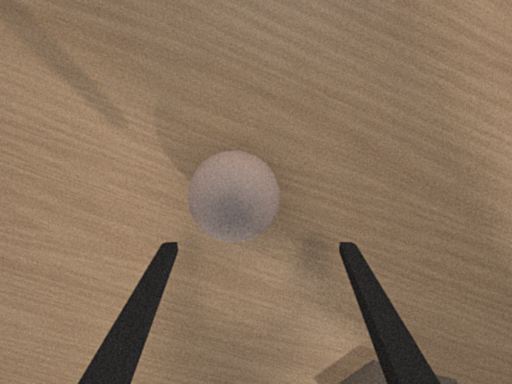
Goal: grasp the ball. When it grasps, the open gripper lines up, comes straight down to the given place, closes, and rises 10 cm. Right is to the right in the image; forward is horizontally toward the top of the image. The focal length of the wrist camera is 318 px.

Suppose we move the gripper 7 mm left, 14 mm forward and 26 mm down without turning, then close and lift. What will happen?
It's held firmly, and lifts cleanly.

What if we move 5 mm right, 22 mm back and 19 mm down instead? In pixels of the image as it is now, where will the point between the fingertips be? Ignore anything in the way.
[268, 262]

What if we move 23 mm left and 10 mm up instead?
[190, 264]

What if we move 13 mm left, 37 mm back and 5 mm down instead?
[226, 310]
